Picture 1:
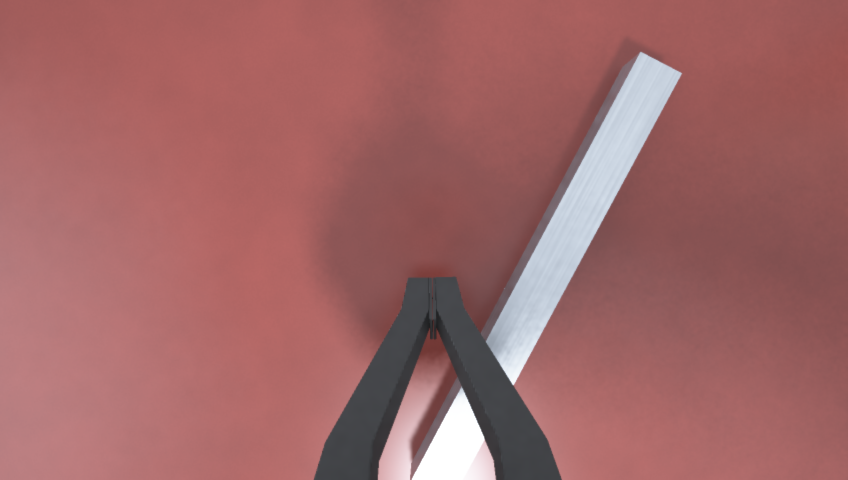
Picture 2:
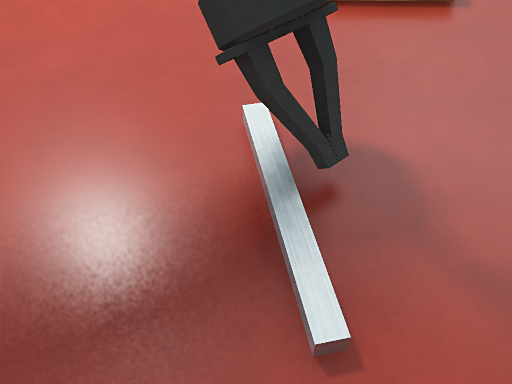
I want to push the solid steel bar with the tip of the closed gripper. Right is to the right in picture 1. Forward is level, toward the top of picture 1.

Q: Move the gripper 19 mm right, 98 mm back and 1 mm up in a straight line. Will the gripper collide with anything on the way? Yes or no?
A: Yes
